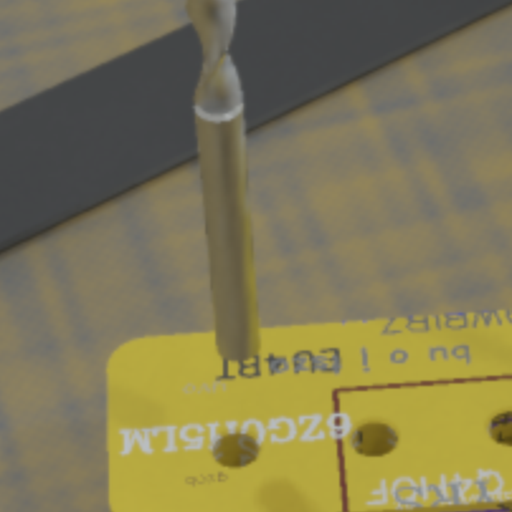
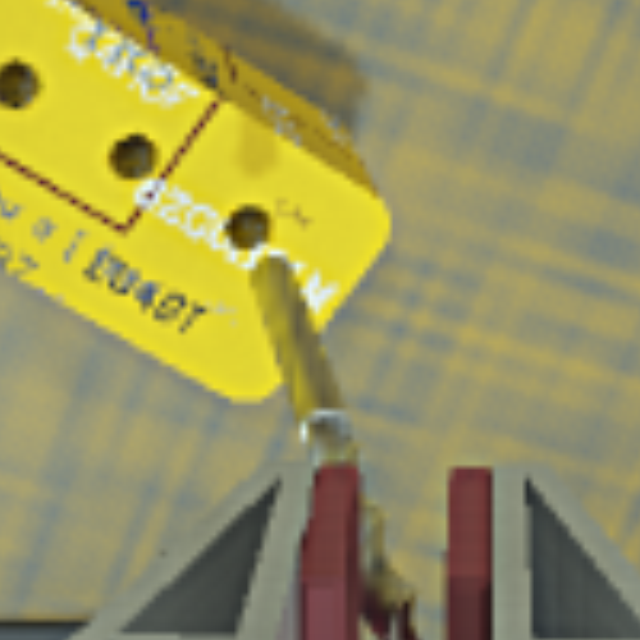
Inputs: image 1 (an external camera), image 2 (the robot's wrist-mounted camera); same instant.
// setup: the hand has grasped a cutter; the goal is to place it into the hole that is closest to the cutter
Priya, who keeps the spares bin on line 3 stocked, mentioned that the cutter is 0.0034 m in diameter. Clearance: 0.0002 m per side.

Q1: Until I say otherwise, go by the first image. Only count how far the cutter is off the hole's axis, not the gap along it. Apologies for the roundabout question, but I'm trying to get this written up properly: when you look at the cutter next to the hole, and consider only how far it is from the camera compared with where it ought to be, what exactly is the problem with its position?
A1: It's too close to the camera
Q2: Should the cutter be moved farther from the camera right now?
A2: Yes
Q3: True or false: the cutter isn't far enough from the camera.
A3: True
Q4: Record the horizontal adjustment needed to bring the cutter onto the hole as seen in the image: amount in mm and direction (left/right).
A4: 0.9 mm left
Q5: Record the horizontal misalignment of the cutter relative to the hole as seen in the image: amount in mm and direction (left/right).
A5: 0.9 mm right
